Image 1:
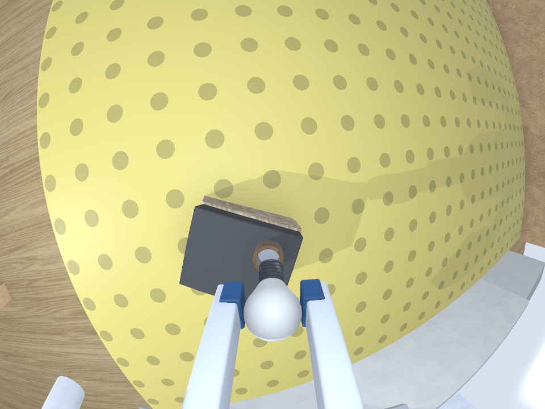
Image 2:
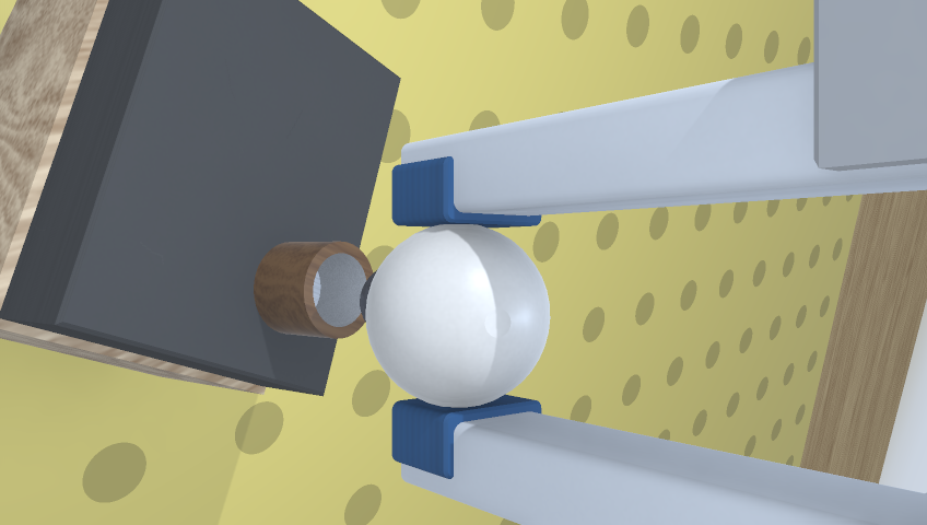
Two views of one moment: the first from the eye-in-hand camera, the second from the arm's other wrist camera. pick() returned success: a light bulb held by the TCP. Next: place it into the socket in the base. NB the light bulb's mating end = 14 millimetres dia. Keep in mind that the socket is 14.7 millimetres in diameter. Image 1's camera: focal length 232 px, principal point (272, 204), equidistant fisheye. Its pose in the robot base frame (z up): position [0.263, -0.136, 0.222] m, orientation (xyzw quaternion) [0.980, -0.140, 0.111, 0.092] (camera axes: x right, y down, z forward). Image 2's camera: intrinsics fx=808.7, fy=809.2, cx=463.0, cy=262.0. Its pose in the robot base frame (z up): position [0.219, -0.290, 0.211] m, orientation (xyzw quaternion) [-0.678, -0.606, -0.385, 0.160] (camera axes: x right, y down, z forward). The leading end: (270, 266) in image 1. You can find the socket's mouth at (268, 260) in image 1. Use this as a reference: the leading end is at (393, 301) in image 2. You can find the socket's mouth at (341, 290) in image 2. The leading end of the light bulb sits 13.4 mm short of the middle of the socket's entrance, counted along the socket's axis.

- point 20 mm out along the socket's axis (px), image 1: (267, 272)
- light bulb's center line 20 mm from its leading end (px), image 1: (272, 295)
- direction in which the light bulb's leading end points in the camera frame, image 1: [-0.03, -0.55, 0.83]
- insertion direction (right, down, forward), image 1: [0.00, -0.08, 1.00]
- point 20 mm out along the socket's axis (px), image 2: (417, 293)
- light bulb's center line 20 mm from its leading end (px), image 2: (432, 309)
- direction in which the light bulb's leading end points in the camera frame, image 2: [-0.40, -0.02, 0.92]
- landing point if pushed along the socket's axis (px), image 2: (343, 298)
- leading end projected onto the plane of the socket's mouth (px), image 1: (271, 259)
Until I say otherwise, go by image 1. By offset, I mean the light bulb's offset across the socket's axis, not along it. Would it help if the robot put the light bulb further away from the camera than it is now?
Yes
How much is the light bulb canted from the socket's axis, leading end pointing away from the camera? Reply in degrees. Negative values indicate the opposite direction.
-29
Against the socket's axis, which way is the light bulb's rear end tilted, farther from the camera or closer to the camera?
farther
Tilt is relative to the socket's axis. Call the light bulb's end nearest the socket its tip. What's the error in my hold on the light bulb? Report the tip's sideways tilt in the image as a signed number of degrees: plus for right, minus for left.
-3°
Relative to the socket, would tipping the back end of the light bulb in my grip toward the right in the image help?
No
